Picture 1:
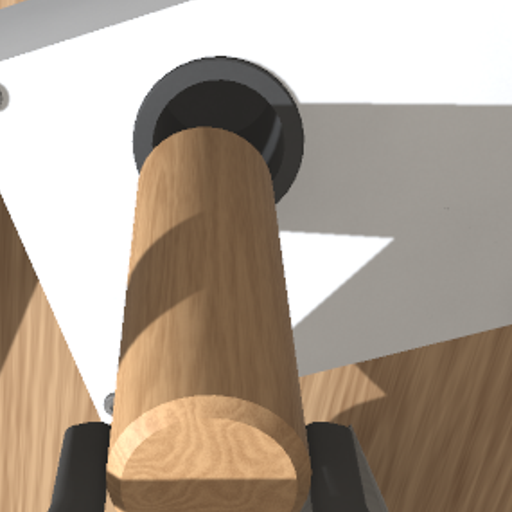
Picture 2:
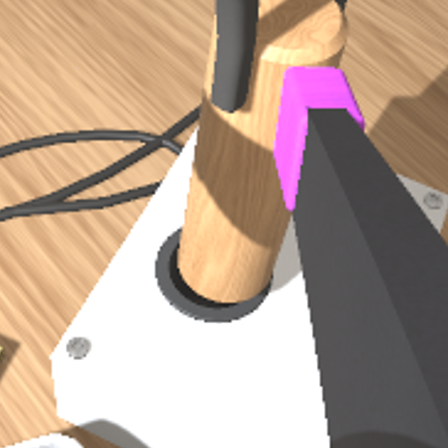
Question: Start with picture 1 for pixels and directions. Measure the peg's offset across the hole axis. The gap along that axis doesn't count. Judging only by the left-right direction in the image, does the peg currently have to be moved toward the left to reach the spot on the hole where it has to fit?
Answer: No
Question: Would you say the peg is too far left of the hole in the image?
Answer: Yes
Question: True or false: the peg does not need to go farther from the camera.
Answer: True
